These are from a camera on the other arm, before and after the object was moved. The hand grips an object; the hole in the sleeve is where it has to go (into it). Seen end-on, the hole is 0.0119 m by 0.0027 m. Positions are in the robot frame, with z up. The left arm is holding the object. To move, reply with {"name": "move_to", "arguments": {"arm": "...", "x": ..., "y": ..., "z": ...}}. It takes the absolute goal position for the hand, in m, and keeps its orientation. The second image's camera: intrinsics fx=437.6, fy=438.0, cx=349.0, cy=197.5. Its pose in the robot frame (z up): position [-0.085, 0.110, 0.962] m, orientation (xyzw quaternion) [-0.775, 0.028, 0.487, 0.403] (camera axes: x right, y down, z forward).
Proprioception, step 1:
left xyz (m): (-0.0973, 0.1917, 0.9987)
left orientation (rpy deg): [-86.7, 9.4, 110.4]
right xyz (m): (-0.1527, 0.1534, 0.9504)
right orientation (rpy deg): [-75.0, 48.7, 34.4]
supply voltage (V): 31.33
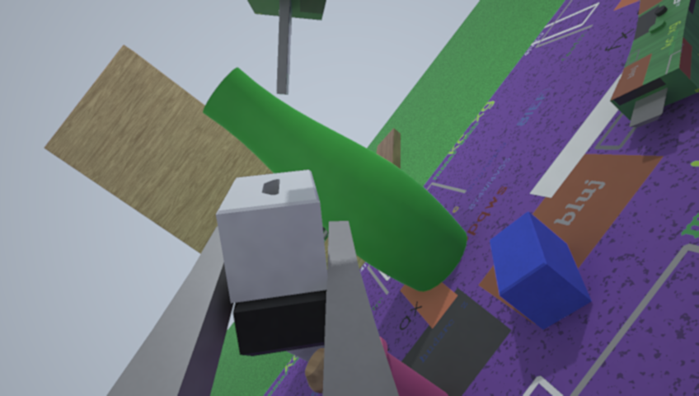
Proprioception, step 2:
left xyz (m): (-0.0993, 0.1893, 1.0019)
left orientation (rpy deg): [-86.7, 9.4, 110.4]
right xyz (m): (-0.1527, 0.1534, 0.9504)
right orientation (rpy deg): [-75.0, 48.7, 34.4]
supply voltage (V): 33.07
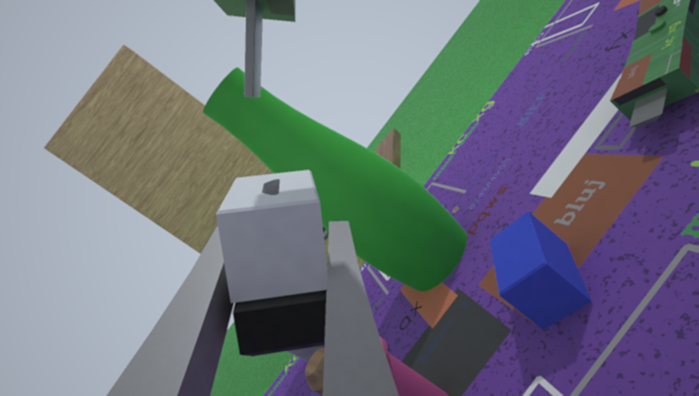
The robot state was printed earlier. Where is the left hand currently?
(-0.0993, 0.1893, 1.0019)
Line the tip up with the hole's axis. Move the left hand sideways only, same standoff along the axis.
{"name": "move_to", "arguments": {"arm": "left", "x": -0.1011, "y": 0.1922, "z": 1.0015}}
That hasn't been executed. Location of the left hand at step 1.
(-0.0973, 0.1917, 0.9987)
